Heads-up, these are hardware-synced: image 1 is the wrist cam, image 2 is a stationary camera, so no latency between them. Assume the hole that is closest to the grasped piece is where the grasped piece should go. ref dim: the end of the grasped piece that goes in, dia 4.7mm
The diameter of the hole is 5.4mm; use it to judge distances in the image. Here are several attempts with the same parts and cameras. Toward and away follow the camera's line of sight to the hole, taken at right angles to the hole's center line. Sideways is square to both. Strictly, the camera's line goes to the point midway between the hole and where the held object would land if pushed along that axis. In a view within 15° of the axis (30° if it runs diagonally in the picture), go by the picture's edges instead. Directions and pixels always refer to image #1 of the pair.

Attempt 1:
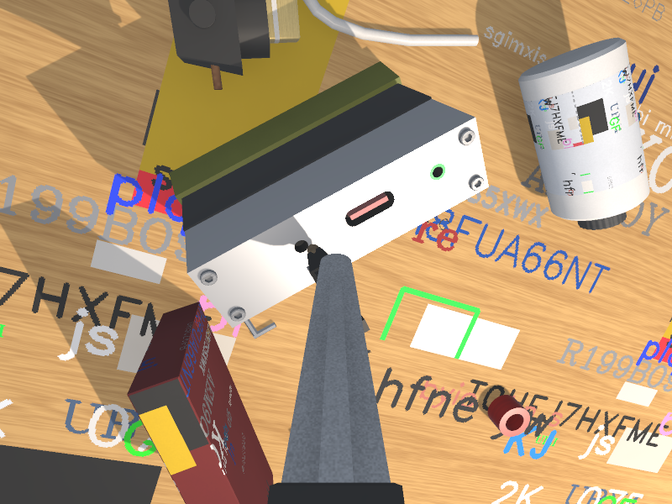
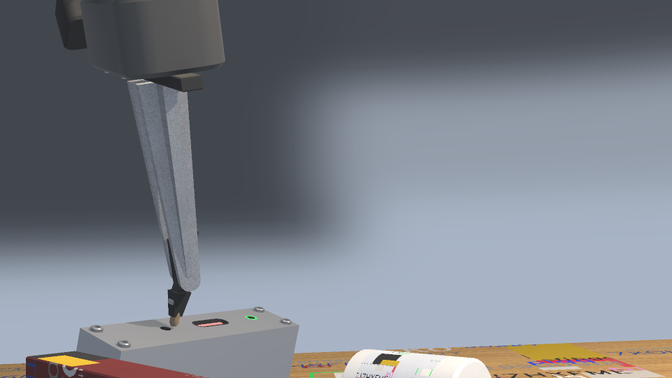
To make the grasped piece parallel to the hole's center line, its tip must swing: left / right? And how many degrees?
0°
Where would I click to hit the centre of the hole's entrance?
[301, 246]

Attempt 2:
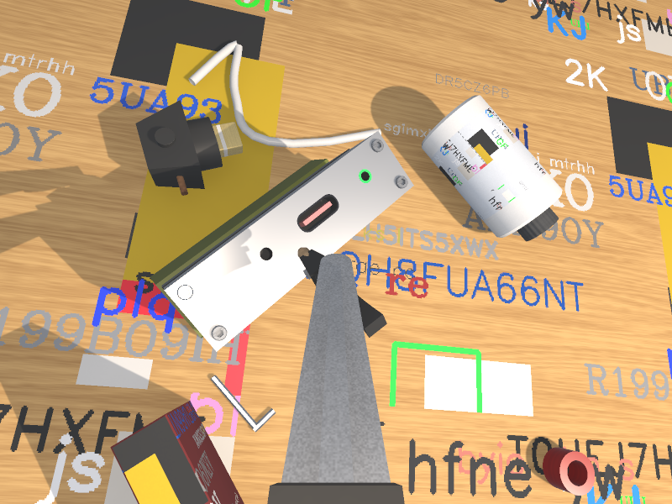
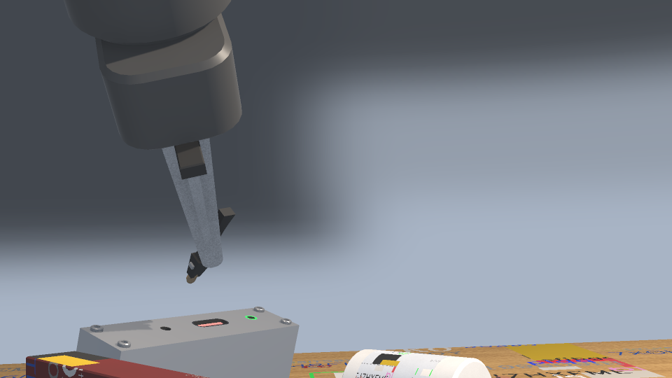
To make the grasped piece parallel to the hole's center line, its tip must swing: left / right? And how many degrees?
right, 11°
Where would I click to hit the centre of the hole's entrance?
[266, 253]
